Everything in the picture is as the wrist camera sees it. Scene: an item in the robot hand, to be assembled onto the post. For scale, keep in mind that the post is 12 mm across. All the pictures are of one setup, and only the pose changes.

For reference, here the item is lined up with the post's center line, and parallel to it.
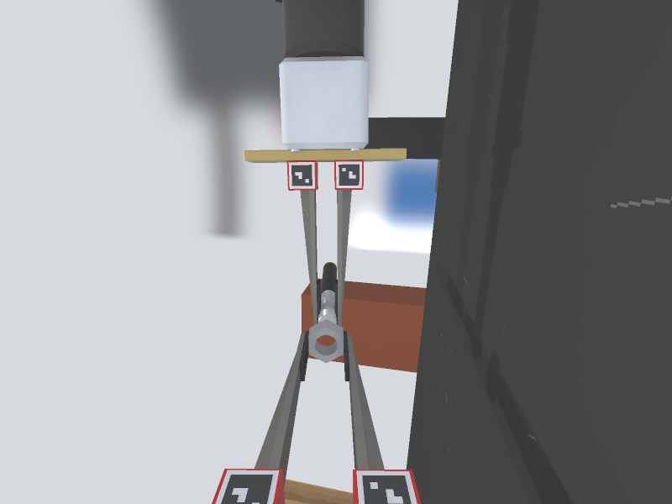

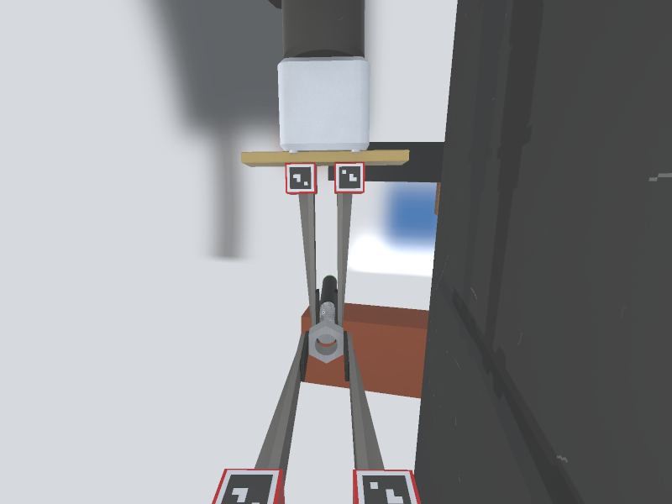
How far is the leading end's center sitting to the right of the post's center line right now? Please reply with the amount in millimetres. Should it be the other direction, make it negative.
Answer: 0

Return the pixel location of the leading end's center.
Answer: (326, 336)

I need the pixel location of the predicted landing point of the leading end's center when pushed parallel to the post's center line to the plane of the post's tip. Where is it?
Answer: (326, 335)

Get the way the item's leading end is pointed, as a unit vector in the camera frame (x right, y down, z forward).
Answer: [0.02, -0.18, 0.98]

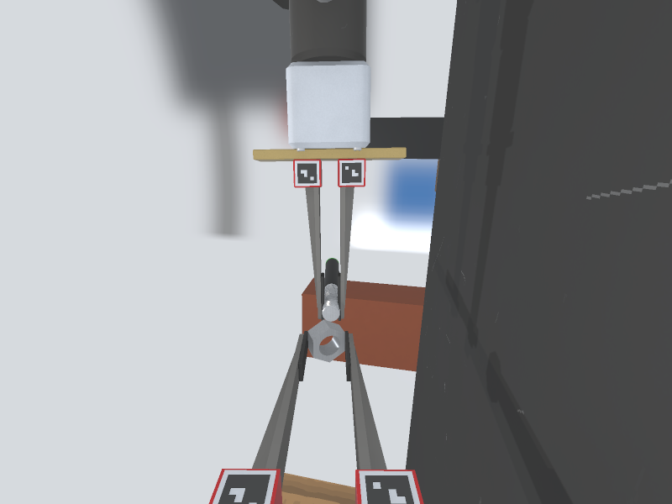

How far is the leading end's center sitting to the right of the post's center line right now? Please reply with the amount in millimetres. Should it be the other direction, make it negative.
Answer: -4

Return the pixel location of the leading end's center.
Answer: (323, 335)

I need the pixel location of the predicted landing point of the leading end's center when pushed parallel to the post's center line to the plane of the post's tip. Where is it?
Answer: (325, 314)

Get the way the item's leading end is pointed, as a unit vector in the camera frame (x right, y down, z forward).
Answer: [-0.35, -0.32, 0.88]

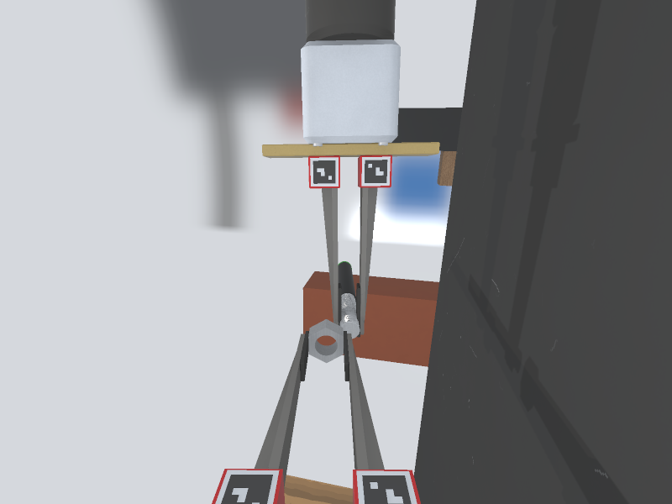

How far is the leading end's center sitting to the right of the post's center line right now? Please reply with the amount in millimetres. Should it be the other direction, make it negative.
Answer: -14

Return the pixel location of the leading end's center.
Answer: (326, 336)

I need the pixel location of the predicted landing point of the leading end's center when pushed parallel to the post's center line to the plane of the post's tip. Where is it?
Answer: (326, 332)

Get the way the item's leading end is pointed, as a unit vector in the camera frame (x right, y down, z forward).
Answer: [0.02, -0.28, 0.96]

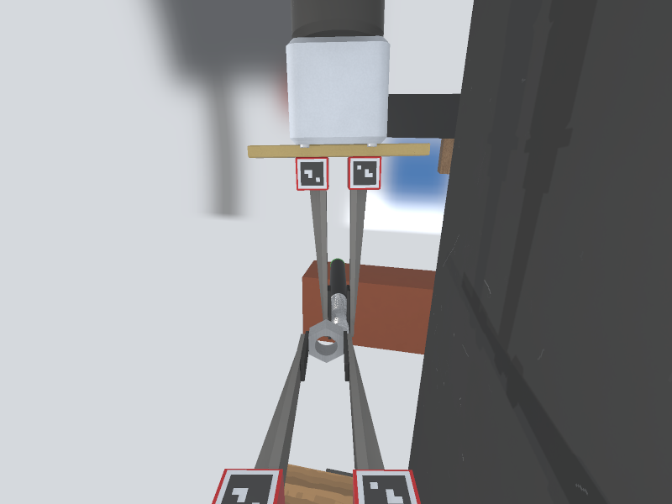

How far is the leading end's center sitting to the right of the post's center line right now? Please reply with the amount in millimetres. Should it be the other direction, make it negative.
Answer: -7

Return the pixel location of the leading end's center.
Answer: (326, 335)

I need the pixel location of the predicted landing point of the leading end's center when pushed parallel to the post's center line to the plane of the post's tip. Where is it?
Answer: (326, 334)

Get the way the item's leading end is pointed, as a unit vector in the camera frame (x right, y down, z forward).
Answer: [0.02, -0.31, 0.95]
